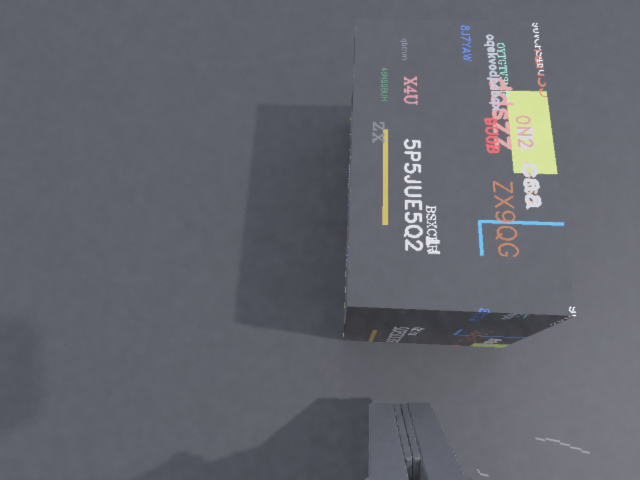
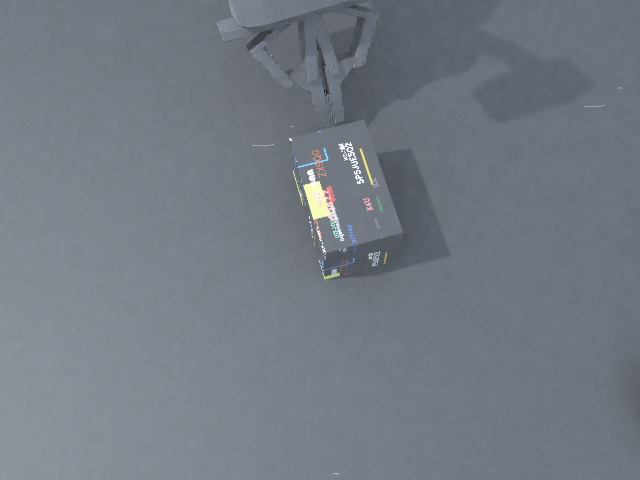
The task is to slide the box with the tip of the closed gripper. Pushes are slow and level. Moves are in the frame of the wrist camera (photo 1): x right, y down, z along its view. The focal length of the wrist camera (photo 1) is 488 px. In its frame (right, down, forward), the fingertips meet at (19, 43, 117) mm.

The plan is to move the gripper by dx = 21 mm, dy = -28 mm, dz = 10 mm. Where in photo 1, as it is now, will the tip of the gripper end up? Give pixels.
(472, 297)

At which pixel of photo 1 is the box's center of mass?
(433, 192)

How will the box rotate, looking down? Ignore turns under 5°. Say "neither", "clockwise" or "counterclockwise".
counterclockwise
